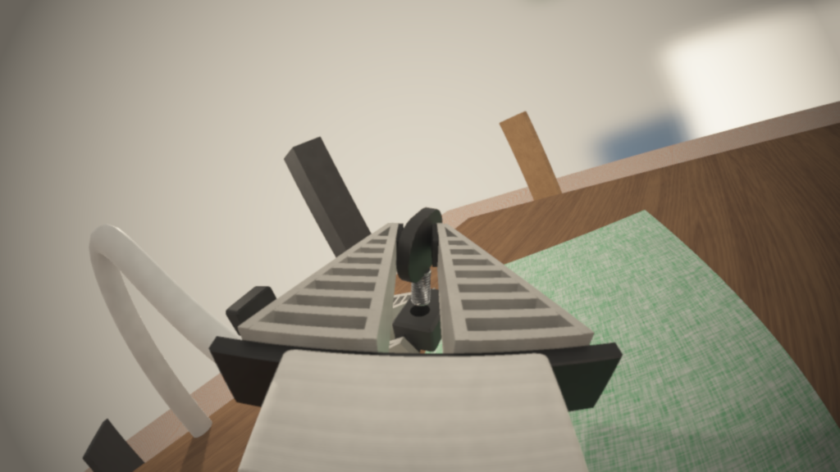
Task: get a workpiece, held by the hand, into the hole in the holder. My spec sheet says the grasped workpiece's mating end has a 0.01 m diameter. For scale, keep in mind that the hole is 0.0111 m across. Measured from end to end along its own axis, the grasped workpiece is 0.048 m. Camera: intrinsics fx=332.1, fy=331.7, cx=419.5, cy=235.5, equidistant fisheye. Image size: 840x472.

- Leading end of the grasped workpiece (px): (420, 300)
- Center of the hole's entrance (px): (419, 310)
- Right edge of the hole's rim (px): (430, 308)
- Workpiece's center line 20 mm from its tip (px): (421, 268)
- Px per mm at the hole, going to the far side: 1.1
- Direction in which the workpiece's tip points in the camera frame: [-0.02, 0.90, 0.43]
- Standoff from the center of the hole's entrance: 8 mm
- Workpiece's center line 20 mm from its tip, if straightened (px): (416, 268)
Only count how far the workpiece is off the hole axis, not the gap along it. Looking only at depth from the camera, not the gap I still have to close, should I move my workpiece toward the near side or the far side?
Toward the far side.
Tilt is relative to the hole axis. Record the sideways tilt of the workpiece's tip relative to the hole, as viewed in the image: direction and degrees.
Left, 7°
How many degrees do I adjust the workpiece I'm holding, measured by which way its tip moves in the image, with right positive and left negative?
7°
